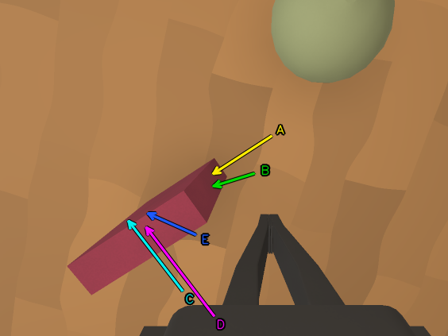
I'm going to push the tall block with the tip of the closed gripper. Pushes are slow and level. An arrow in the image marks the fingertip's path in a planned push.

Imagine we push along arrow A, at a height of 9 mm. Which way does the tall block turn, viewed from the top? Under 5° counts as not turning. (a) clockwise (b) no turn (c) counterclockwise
b

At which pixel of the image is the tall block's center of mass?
(168, 209)

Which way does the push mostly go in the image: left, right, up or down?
left
